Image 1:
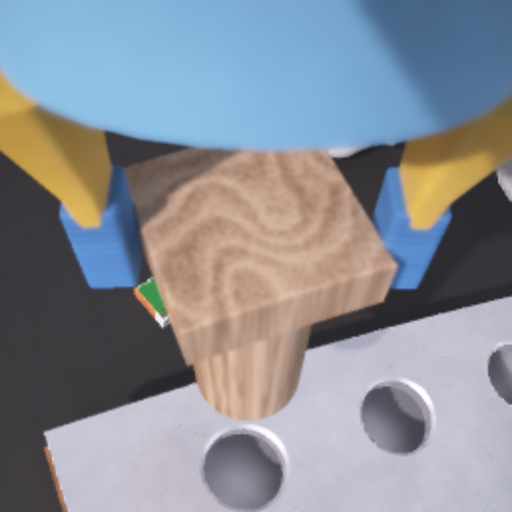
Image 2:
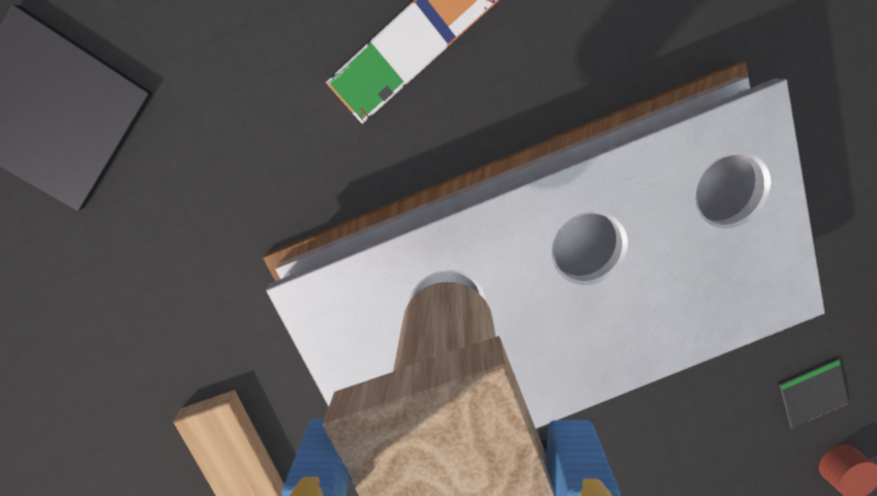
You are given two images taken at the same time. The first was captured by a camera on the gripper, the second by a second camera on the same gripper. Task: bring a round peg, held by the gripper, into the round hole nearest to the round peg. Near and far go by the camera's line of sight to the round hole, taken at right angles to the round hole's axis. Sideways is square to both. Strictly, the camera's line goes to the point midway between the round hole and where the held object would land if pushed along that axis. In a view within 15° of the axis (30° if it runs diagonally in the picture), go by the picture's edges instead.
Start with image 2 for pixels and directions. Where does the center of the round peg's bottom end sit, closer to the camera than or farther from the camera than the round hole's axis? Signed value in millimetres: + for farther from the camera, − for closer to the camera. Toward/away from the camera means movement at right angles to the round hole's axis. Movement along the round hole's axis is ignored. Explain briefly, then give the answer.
Image 2: tip at (447, 324), round hole at (447, 306)
Image 1: tip at (248, 371), round hole at (245, 467)
Let g be the gap along the axis, d the offset away from image 2's camera, and s the offset to the right in image 2
s ≈ -1.5 mm
In image 2 it looks 5.1 mm out along the axis: 0.42 g + 0.91 d + 0.01 s = 5.1
In image 1 it looks 21.9 mm out along the axis: 0.27 g - 0.7 d + 0.66 s = 21.9
Solving: g = 45.2 mm, d = -15.3 mm
=> -15.3

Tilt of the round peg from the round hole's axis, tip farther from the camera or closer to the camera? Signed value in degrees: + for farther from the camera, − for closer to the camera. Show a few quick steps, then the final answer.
Tip at (447, 324)
50 mm back along its center line: (447, 423)
If it were straight, that would be at (477, 424)
The difference has a component of 9.2 px closer to the camera
At about 3.92 px/mm, that's 9.2 / 3.92 = 2.3 mm
Its back end leans asin(2.3 / 50) = 3° that way, so its tip points farther from the camera
=> 3

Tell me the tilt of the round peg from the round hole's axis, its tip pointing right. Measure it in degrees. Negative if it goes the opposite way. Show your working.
Tip at (447, 324)
50 mm back along its center line: (447, 423)
If it were straight, that would be at (477, 424)
The difference has a component of 28.3 px left
At about 4.65 px/mm, that's 28.3 / 4.65 = 6.1 mm
Its back end leans asin(6.1 / 50) = 7° that way, so its tip points right
=> 7
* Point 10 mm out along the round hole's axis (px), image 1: (250, 459)
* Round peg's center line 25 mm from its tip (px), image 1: (248, 326)
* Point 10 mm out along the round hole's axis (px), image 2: (450, 317)
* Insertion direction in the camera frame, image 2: [-0.11, -0.31, 0.94]
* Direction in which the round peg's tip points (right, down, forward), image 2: [0.02, -0.30, 0.95]
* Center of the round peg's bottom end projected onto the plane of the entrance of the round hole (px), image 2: (432, 271)
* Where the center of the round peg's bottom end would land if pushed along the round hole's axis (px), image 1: (229, 424)
